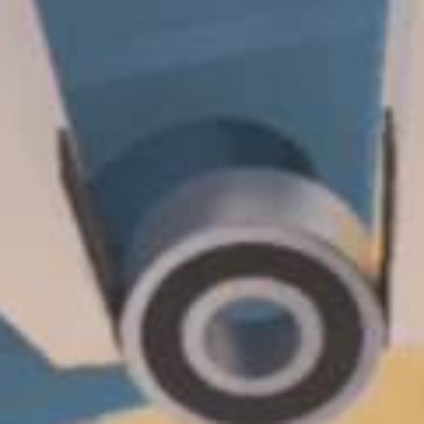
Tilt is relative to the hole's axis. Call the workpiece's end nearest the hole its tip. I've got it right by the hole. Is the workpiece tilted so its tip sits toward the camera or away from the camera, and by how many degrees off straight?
Tip away from the camera, 17.9°
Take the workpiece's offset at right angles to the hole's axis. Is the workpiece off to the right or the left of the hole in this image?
The right
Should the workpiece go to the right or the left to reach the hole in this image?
The left
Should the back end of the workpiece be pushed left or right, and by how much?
Right, 11.8°
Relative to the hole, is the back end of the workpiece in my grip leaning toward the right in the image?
No
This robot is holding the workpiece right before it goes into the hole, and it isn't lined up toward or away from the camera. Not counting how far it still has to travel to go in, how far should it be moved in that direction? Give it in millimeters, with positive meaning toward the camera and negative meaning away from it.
-2.2 mm
